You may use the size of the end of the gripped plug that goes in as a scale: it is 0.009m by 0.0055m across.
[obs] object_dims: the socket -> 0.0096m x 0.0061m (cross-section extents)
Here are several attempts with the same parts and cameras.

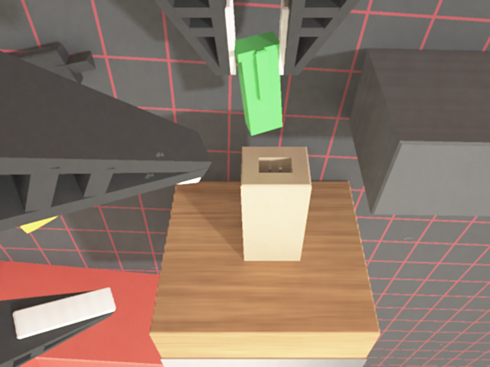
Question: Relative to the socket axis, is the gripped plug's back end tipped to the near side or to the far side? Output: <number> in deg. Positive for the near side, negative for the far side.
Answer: 2.4
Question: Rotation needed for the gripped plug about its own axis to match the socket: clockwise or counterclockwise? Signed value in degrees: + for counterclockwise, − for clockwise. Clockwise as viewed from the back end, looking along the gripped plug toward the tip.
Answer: -18.3
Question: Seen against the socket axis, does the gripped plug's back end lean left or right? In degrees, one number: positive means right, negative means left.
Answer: -4.7
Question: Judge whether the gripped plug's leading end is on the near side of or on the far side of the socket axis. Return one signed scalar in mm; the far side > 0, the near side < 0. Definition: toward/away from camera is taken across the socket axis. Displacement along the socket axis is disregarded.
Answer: 7
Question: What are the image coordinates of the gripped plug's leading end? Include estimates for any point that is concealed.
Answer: (263, 125)
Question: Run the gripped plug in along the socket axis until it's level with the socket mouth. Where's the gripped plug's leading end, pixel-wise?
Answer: (263, 148)
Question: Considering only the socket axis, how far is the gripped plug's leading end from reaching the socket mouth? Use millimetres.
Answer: 9 mm

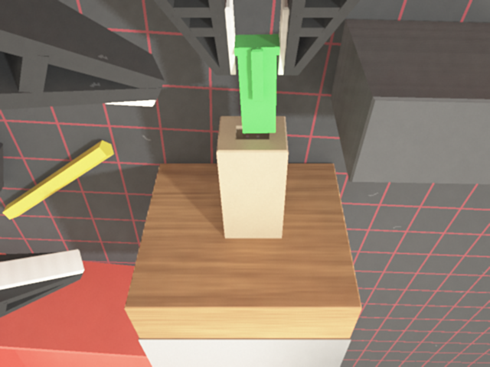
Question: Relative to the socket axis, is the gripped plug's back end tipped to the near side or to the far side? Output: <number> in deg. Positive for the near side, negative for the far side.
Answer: 1.7
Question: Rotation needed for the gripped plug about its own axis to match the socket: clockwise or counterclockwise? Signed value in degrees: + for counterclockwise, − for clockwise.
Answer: 0.1
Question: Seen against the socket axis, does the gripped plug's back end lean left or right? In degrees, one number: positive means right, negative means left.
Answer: -1.3
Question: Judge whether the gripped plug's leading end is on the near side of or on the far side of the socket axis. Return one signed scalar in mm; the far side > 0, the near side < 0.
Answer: 0
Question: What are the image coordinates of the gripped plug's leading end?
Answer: (259, 127)
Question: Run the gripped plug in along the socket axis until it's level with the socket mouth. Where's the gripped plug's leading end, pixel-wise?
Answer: (259, 132)
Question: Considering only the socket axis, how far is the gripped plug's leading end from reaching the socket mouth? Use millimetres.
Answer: 2 mm

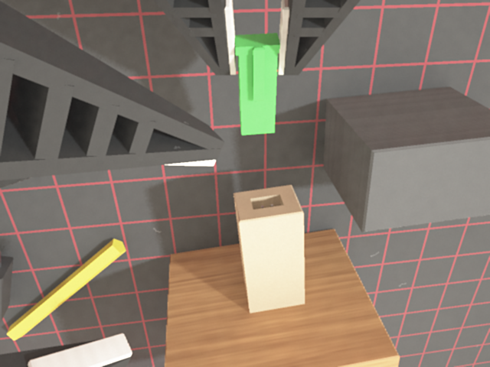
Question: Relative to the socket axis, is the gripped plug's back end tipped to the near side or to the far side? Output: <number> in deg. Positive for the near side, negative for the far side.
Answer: 14.1
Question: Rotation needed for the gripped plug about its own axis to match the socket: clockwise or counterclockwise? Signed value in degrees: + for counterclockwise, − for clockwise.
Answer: 2.5
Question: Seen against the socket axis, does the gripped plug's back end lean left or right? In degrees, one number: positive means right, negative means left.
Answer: 3.6
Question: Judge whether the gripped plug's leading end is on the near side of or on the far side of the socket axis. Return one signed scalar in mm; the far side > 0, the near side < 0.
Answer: 0
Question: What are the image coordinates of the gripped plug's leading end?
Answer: (256, 128)
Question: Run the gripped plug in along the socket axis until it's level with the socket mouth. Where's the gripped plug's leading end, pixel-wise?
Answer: (262, 201)
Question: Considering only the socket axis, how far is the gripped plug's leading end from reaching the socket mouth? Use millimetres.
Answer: 25 mm

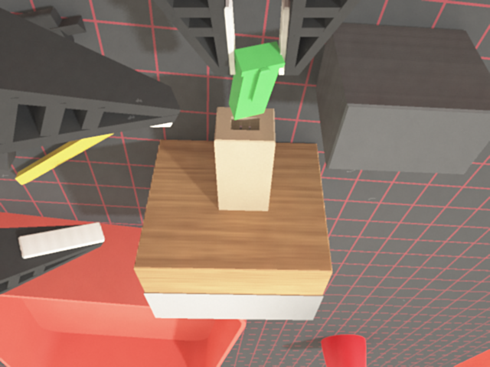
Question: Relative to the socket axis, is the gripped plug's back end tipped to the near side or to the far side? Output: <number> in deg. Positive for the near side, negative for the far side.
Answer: 20.3
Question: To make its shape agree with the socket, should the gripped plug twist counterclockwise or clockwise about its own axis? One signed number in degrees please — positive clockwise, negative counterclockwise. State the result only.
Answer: 20.7
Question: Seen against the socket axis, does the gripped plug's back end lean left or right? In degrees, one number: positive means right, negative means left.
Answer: 6.3
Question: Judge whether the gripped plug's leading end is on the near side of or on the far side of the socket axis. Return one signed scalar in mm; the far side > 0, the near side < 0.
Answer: -7
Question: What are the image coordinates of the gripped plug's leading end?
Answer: (246, 108)
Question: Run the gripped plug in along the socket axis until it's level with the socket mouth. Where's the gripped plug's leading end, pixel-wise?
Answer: (245, 139)
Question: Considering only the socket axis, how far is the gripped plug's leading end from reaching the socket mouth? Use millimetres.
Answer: 13 mm

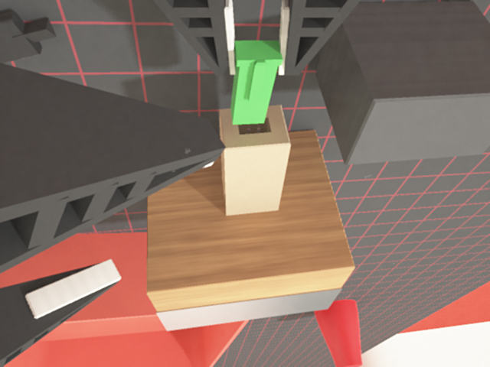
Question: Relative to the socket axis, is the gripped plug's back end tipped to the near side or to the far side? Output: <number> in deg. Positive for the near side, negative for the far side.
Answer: 6.3
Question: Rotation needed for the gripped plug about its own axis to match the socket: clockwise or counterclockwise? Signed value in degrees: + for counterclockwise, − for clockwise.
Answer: -0.5
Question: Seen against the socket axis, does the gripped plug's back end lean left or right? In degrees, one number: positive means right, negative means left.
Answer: 4.6
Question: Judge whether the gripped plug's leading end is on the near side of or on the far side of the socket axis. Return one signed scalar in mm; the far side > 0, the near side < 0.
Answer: 0
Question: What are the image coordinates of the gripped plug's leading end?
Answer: (247, 116)
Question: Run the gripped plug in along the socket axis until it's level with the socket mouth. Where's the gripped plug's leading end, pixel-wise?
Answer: (246, 126)
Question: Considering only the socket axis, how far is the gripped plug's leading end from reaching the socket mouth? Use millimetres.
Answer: 4 mm

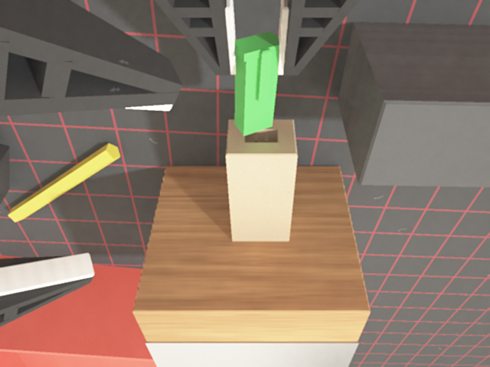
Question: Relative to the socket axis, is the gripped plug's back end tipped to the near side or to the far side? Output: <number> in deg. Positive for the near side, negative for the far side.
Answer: 4.3
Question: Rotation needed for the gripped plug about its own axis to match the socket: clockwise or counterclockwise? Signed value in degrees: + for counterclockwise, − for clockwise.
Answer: -29.1
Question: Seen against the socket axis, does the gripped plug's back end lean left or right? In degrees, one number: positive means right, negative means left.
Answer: 2.9
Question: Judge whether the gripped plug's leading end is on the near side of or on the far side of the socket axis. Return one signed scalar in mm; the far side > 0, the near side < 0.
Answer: 1
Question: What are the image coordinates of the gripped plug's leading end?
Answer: (253, 125)
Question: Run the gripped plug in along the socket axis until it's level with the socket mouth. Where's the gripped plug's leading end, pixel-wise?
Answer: (253, 132)
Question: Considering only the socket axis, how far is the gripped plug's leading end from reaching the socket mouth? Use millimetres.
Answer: 3 mm

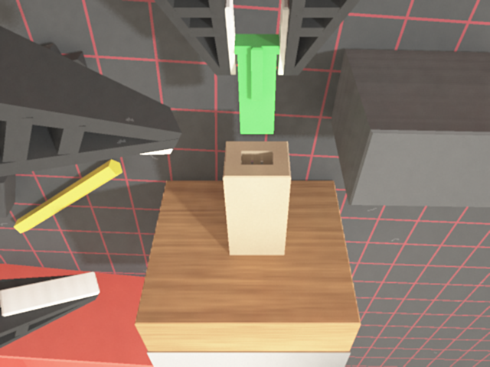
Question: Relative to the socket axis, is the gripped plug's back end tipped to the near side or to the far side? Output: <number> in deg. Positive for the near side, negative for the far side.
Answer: 0.0
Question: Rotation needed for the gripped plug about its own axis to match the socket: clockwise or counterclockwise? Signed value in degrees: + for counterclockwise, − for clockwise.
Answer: 0.0
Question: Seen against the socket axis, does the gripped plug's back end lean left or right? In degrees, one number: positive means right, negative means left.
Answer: 0.0
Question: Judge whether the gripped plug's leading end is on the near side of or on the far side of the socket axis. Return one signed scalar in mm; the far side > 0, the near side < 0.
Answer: 0
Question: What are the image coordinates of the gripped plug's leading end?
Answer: (257, 128)
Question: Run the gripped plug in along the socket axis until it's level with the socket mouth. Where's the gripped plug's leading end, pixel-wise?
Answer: (257, 157)
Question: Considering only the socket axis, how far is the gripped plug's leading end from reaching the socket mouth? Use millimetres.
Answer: 11 mm

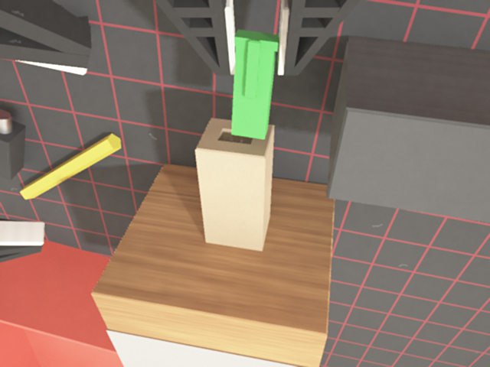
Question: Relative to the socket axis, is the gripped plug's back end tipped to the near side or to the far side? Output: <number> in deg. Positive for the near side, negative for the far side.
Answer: -5.1
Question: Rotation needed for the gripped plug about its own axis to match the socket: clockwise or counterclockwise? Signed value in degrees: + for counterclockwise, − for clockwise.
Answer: -0.8
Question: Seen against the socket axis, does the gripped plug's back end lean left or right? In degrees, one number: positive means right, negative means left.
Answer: 4.1
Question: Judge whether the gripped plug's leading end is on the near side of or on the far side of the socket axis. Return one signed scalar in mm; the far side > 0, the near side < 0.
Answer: -3
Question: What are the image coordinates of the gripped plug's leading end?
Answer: (249, 132)
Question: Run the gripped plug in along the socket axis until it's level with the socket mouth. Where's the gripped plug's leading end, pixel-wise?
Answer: (249, 141)
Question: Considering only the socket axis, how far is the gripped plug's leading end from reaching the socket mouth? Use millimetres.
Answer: 3 mm
